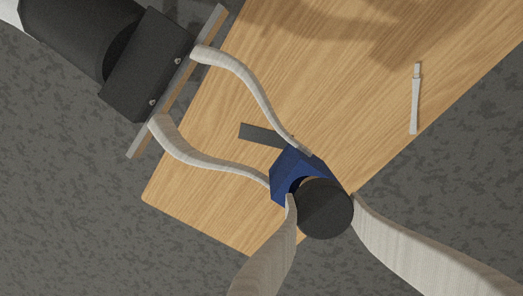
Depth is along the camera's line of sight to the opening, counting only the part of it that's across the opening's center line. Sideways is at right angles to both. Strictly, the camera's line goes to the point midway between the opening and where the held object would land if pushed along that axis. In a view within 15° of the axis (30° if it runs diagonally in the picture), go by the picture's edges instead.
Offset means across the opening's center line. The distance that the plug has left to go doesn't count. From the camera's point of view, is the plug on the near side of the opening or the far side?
The near side.
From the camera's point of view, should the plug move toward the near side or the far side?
Toward the far side.
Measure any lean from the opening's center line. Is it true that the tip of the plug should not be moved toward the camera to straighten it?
Yes
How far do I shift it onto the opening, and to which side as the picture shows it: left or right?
4.3 mm to the left
